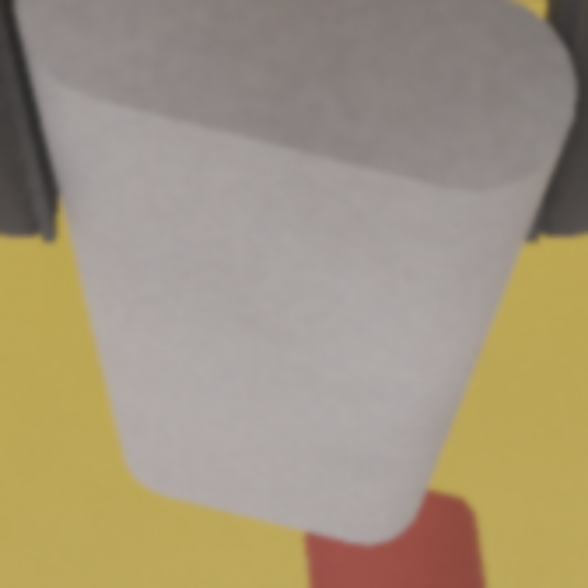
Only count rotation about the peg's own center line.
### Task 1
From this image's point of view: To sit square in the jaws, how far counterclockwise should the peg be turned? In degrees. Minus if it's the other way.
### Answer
13.8

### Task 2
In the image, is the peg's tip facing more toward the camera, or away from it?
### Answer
away
